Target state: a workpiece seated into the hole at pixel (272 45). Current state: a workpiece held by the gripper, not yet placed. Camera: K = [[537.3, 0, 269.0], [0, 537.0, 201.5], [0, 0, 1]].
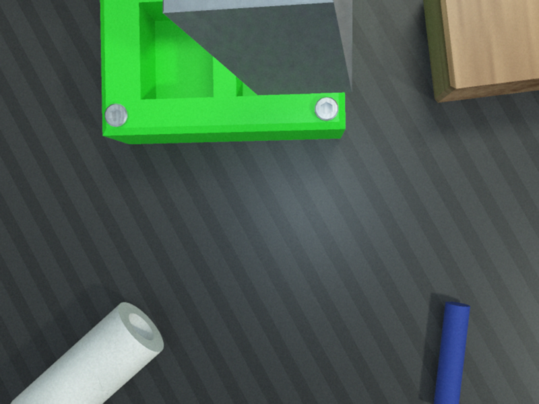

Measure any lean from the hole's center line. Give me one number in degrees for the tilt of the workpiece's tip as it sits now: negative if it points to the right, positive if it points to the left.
-7°

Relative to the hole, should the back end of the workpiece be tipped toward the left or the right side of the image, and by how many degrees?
Toward the right side, 7 degrees

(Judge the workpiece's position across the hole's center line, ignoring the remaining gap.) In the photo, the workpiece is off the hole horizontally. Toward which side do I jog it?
The left side

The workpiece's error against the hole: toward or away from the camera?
Toward
